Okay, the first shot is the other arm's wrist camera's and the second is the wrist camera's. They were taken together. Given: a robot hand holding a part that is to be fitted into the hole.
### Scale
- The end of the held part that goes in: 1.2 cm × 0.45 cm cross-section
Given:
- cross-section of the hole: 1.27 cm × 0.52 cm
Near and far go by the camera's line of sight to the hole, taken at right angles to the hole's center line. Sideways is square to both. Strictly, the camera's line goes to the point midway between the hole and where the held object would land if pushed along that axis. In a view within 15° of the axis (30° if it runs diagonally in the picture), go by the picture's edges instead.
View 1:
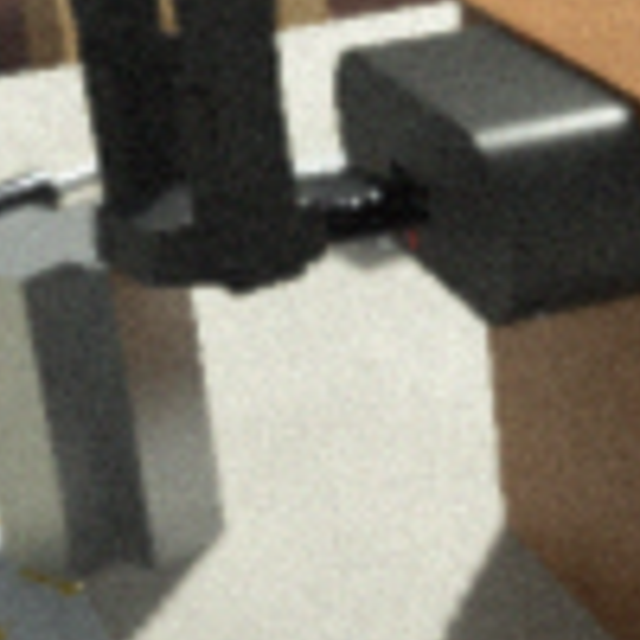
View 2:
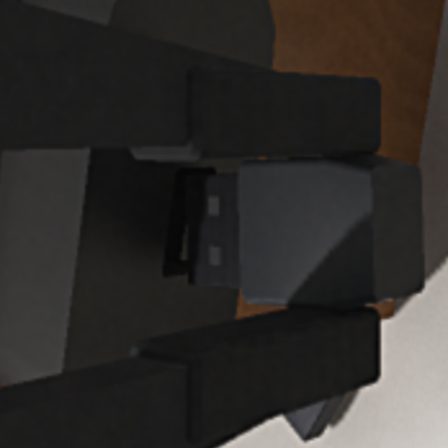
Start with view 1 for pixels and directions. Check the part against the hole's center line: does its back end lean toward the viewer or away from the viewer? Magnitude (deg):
Toward, 16°
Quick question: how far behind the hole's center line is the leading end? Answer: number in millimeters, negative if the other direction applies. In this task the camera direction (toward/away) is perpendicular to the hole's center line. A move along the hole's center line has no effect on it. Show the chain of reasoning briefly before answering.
View 1: leading end at (384, 196), hole at (410, 193)
View 2: leading end at (204, 228), hole at (189, 221)
Let g be the gap along the axis, d the offset away from view 1's camera, and s the offset downward in view 1
s ≈ -0.2 mm
In view 1 it looks 2.8 mm out along the axis: 0.96 g + 0.29 d = 2.8
In view 2 it looks 0.1 mm across the axis (down is positive): 0.73 d - 0.69 s = 0.1
Solving: g = 2.9 mm, d = -0.1 mm
Answer: -0.1
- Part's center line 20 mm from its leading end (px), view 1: (224, 227)
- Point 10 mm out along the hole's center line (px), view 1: (323, 210)
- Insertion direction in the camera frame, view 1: [0.91, -0.22, 0.36]
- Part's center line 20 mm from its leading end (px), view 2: (317, 230)
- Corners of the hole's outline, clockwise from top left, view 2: (176, 168), (216, 166), (201, 272), (161, 278)
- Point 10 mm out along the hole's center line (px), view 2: (247, 245)
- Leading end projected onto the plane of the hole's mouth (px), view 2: (187, 221)
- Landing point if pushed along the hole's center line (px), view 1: (410, 191)
